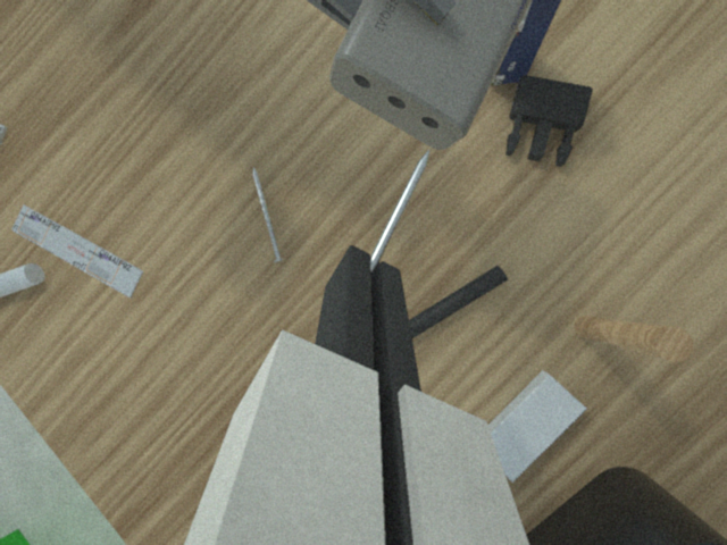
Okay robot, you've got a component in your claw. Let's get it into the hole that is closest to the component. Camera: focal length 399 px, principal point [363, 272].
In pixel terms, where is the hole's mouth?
[430, 122]
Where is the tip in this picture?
[429, 150]
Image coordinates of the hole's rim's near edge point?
[432, 118]
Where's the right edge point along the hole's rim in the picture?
[438, 126]
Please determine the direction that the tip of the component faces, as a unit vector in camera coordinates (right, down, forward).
[0.44, -0.89, 0.07]
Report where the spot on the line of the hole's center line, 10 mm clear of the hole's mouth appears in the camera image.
[415, 153]
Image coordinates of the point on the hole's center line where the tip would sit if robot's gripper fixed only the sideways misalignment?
[417, 147]
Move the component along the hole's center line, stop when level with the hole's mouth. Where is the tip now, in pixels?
[441, 125]
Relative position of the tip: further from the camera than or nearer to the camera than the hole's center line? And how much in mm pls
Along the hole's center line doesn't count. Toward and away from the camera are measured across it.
1.6 mm nearer
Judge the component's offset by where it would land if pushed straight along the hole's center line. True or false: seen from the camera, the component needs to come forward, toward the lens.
False
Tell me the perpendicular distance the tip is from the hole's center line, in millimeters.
3.6
